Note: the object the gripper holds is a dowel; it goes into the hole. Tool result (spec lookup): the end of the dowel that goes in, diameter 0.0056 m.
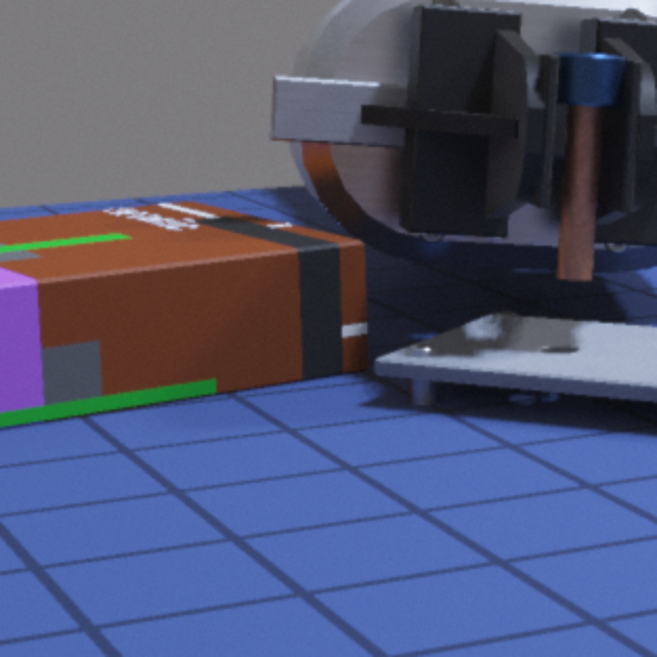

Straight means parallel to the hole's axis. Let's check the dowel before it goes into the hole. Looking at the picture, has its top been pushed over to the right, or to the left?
Right
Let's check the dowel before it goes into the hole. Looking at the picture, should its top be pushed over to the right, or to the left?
Left
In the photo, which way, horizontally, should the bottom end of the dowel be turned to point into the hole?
Right
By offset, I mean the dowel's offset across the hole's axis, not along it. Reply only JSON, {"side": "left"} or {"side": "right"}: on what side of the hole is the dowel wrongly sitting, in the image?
{"side": "right"}
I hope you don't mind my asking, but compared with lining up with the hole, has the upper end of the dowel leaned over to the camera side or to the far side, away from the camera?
Far side
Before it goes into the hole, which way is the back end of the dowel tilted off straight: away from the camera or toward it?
The back end is tilted 5° away from the camera.
